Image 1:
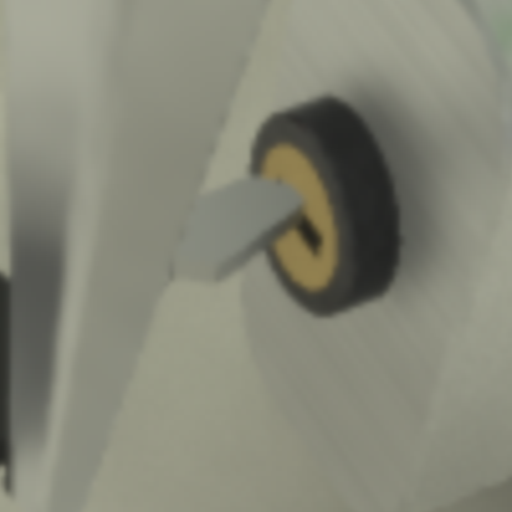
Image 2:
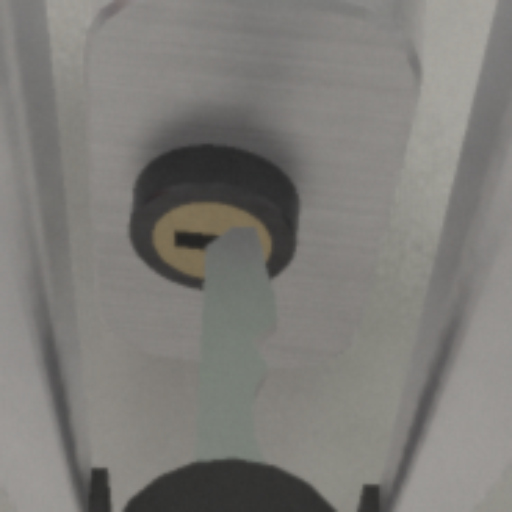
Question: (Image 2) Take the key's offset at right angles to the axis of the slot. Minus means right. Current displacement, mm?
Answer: -4 mm
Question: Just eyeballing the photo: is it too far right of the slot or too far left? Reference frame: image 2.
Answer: It's too far right.
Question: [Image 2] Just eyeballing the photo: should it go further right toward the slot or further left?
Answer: It should go further left.
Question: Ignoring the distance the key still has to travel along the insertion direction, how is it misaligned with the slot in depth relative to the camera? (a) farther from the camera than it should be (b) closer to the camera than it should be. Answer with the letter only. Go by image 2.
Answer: b
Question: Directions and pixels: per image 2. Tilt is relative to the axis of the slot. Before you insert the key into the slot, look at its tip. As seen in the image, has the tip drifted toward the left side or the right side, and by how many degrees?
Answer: The left side, 2.8 degrees
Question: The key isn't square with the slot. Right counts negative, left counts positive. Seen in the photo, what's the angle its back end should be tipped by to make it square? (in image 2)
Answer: 2.8°
